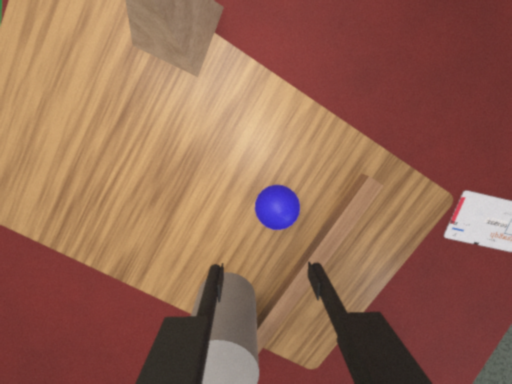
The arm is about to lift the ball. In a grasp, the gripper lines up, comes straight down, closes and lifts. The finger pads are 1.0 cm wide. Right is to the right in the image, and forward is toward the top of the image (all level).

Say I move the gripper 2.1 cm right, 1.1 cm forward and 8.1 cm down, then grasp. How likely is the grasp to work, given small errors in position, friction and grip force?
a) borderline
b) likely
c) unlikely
a

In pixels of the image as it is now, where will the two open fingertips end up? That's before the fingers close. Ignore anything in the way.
[255, 209] and [310, 208]

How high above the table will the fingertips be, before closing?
2.8 cm
